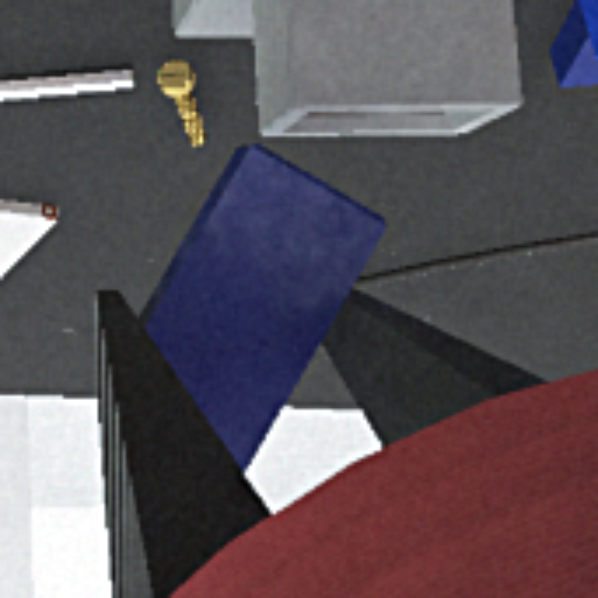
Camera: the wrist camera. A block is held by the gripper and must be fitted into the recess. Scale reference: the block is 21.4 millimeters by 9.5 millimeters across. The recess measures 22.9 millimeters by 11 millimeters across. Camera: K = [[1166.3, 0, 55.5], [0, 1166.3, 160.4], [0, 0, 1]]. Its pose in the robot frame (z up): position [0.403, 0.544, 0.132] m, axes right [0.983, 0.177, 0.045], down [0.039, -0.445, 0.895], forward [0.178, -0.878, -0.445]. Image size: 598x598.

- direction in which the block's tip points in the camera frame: [0.50, -0.86, 0.03]

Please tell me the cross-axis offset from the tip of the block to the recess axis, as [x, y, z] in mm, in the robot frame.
[14.3, -5.4, -2.1]

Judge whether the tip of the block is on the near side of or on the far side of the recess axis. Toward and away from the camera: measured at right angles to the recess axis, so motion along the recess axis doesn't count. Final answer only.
near side

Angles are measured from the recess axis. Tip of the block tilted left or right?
Right
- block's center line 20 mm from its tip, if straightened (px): (323, 326)
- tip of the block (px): (313, 180)

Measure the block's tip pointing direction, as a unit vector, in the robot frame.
[0.47, 0.45, -0.76]
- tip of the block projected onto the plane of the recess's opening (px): (308, 111)
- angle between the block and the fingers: 79.1°

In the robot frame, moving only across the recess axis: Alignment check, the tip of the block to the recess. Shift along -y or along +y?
-y
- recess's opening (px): (385, 121)
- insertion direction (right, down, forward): [-0.03, -0.98, 0.17]
